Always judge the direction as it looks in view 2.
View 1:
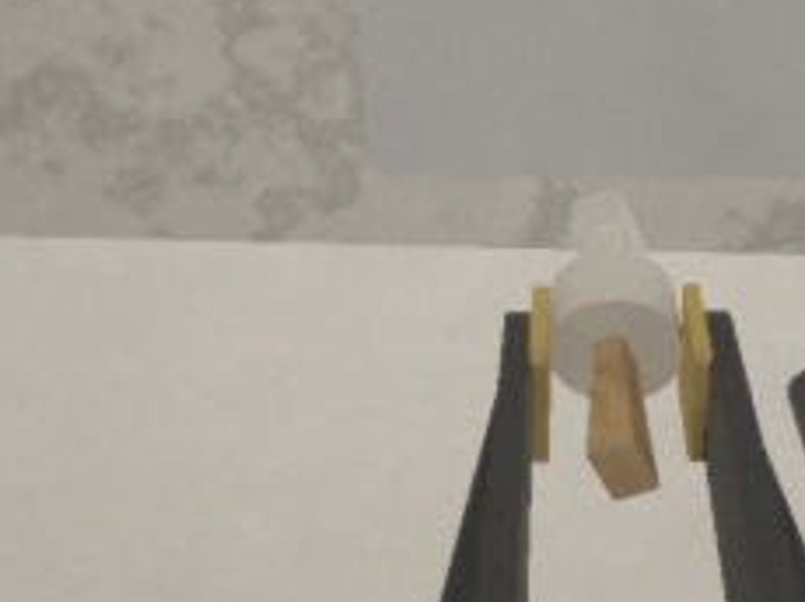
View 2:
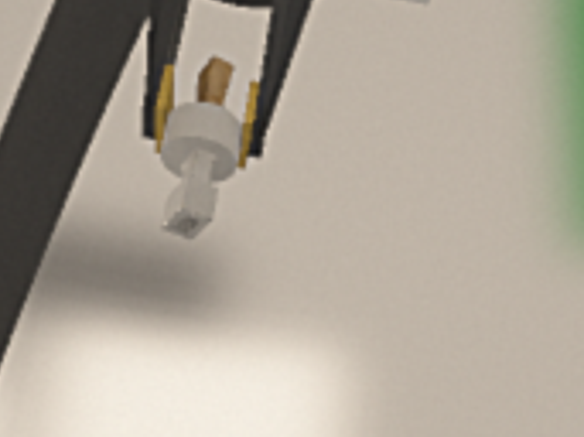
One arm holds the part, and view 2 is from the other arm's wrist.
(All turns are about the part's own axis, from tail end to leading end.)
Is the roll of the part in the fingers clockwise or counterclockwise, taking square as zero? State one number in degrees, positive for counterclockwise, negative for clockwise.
-23
